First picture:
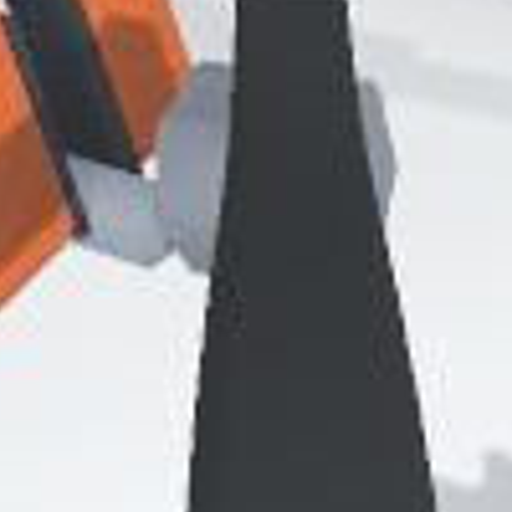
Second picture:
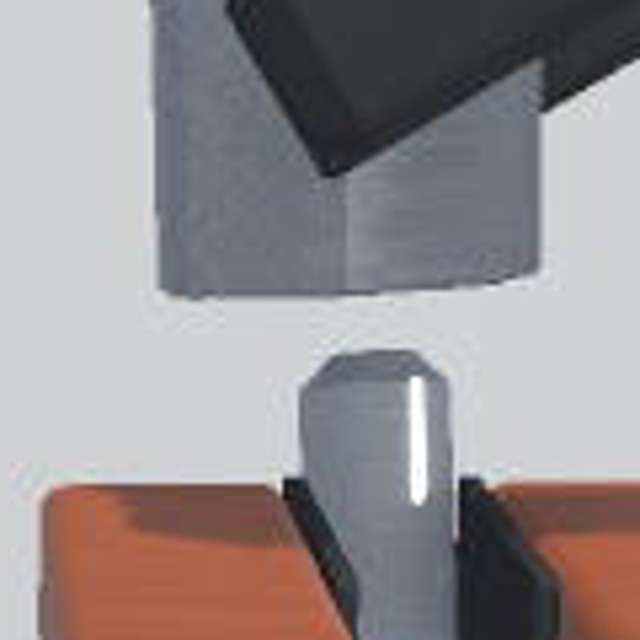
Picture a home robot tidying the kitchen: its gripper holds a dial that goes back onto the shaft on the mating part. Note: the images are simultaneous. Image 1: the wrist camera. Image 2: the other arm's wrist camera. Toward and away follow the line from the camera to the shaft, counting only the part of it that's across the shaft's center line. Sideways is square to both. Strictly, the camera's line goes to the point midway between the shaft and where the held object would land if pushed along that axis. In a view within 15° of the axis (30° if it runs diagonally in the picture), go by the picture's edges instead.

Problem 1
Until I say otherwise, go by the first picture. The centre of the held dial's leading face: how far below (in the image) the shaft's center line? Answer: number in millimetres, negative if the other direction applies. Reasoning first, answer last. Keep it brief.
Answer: Leading end at (206, 164), shaft at (174, 230)
Gap along the axis ≈ 3.1 mm
Pushed straight on, it lands at (179, 157)
Its miss has a component of 72.3 px toward the top of the picture
Scale that way ≈ 10.54 px/mm
Offset = 72.3 / 10.54 = 6.9 mm
=> -6.9
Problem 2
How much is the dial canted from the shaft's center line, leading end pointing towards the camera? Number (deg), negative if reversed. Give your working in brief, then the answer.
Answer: If it were straight, the dial would be seen about 63° from end-on
It's seen about 58° from end-on
Its tail end leans 63 - 58 = 5° nearer to the camera, so its leading end points further from the camera
=> -5
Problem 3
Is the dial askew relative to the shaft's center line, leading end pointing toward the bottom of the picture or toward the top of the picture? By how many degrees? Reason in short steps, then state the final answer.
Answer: Leading end at (206, 164)
10 mm back along its center line: (294, 173)
If it were straight, that would be at (296, 189)
The difference has a component of 14.4 px toward the top of the picture
At about 10.94 px/mm, that's 14.4 / 10.94 = 1.3 mm
Its tail end leans asin(1.3 / 10) = 7° that way, so its leading end points toward the bottom of the picture
=> down, 7°
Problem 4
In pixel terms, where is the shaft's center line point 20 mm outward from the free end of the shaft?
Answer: (355, 286)
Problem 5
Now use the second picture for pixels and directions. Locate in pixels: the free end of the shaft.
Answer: (373, 353)
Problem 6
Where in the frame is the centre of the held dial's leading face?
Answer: (343, 284)
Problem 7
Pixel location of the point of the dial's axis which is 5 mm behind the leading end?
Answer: (342, 189)
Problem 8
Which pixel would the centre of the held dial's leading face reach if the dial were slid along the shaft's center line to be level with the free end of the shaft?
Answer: (345, 343)
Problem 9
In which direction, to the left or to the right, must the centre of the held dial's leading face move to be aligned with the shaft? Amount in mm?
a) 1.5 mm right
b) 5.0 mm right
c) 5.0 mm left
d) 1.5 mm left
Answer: a
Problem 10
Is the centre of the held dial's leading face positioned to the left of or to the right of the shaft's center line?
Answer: left
